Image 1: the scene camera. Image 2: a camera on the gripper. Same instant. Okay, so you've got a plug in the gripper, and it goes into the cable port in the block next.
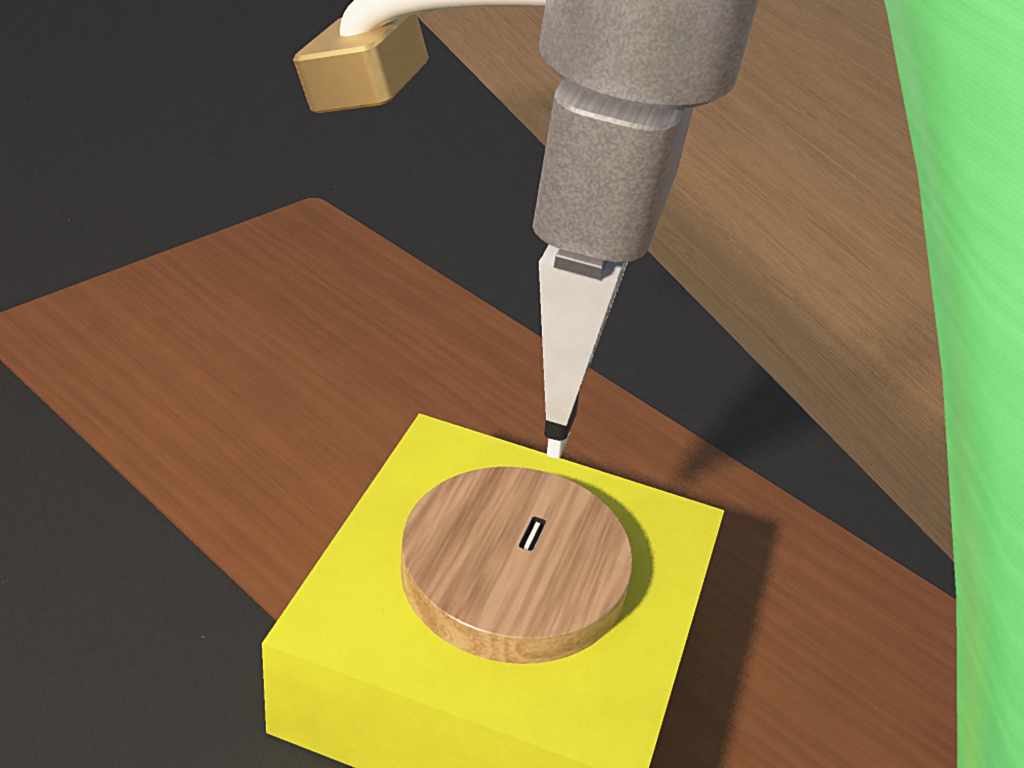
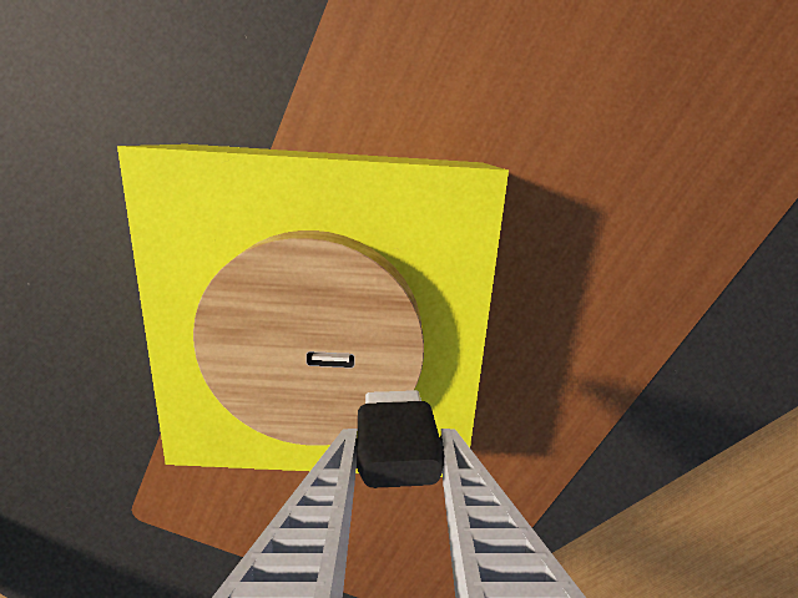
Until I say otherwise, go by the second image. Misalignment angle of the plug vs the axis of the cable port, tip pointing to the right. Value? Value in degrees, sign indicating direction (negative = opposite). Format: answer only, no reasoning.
-3.6

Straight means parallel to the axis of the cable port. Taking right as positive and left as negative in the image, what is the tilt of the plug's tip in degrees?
-3.6°

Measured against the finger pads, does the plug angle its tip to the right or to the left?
Left

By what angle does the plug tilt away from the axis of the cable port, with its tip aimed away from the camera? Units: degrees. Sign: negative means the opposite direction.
4.2

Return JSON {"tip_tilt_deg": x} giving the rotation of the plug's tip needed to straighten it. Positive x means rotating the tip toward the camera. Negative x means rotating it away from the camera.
{"tip_tilt_deg": 4.2}

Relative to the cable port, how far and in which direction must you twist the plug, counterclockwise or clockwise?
Twist it 3.4° clockwise.
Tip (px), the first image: (558, 444)
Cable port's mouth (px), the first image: (532, 533)
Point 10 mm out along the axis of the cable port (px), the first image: (535, 518)
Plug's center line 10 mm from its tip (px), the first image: (560, 427)
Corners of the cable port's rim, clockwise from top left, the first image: (533, 515), (547, 520), (532, 551), (517, 546)
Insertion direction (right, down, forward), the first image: [-0.11, 0.78, 0.62]
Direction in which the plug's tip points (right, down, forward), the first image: [-0.07, 0.83, 0.55]
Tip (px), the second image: (392, 398)
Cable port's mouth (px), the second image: (330, 359)
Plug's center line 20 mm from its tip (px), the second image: (396, 425)
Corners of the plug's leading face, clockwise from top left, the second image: (366, 392), (419, 390), (419, 403), (366, 406)
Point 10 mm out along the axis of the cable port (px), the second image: (327, 370)
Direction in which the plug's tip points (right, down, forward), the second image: [-0.08, -0.28, 0.96]
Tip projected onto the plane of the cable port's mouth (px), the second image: (393, 360)
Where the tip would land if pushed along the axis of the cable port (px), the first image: (549, 492)

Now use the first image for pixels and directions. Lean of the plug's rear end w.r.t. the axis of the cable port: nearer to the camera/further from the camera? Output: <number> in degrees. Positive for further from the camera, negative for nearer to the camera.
4.7
